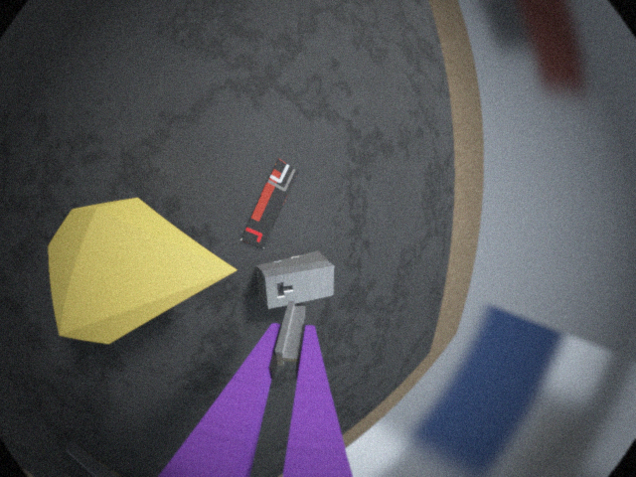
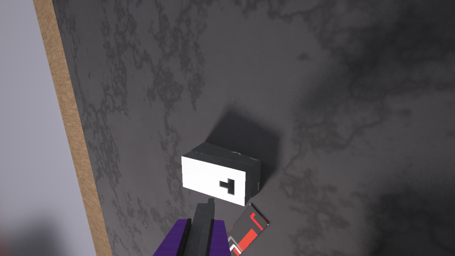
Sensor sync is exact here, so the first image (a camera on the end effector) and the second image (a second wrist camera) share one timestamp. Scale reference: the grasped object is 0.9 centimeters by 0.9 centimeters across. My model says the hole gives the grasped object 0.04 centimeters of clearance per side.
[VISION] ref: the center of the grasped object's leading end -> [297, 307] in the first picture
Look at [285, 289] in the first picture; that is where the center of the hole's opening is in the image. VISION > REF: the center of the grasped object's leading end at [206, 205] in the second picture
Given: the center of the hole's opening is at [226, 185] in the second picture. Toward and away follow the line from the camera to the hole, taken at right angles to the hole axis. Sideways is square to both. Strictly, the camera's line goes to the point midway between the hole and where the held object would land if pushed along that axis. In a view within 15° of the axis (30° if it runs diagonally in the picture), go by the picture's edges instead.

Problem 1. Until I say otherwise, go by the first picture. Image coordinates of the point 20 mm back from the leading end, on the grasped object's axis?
[292, 330]
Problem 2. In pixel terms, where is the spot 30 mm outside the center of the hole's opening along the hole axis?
[301, 314]
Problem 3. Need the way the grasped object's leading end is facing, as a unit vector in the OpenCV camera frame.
[0.04, -0.29, 0.96]
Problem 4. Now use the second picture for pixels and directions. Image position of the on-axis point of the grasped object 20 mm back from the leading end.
[200, 231]
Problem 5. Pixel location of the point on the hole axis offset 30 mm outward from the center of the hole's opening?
[198, 212]
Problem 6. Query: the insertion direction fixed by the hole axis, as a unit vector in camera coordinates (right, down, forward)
[0.47, -0.25, 0.84]
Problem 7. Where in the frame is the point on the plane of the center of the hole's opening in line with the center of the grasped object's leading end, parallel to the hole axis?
[226, 185]
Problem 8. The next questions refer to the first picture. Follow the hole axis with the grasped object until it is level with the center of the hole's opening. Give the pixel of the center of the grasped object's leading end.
[285, 289]
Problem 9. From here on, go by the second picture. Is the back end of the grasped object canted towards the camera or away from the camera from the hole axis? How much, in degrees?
17° towards
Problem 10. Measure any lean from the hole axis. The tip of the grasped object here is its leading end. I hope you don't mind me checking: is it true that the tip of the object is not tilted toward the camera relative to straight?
Yes
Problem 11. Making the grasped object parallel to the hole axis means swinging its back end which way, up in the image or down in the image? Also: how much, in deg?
20° up
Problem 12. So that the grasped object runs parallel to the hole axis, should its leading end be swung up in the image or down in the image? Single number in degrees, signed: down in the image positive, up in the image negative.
20
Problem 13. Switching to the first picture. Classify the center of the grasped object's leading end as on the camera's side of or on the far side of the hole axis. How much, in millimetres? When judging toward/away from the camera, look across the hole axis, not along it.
0.0 mm
